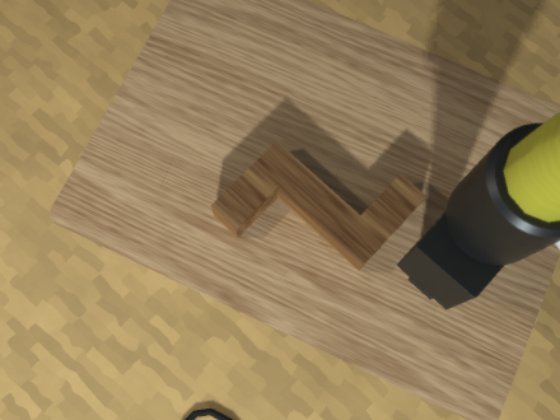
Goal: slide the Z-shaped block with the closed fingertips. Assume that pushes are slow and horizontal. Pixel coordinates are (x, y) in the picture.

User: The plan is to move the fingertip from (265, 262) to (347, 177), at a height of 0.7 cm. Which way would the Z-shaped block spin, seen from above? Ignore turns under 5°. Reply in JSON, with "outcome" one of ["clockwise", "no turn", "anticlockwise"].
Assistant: {"outcome": "no turn"}
